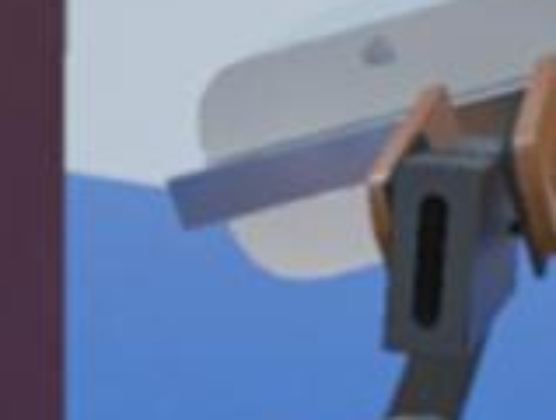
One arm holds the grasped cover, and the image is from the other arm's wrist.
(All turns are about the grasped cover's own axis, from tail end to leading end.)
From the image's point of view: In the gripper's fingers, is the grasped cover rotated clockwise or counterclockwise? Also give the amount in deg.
clockwise, 19.4 degrees

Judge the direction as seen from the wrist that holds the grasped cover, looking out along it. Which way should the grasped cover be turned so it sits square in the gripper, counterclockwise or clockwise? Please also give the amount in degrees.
clockwise, 19.4 degrees

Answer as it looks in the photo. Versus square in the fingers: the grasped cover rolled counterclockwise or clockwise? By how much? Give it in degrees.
clockwise, 19.4 degrees

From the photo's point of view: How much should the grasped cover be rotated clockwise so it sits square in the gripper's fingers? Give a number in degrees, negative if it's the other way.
-19.4
